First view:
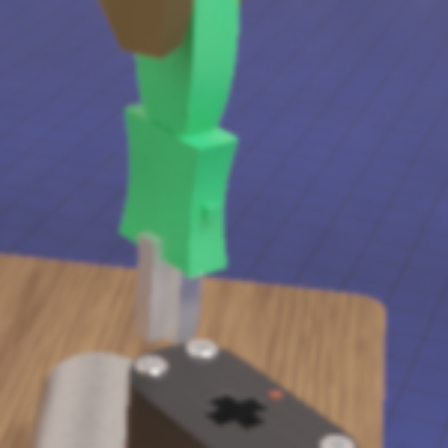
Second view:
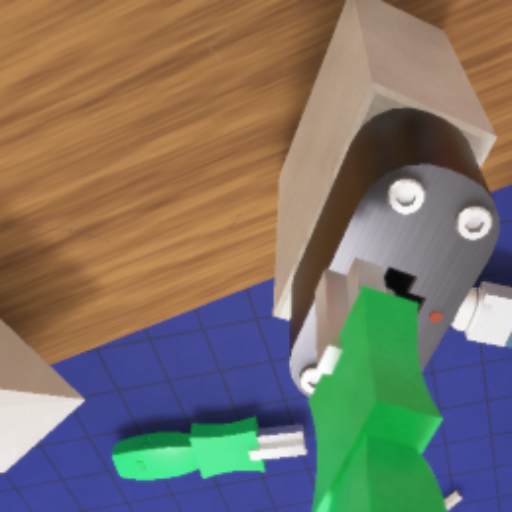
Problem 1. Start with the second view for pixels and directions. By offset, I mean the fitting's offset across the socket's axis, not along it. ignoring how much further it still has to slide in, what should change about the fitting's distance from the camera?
make it farther

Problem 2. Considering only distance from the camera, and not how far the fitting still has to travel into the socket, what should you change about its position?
Move it farther from the camera

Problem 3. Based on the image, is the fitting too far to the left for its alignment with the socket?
Yes

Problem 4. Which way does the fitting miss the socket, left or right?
left
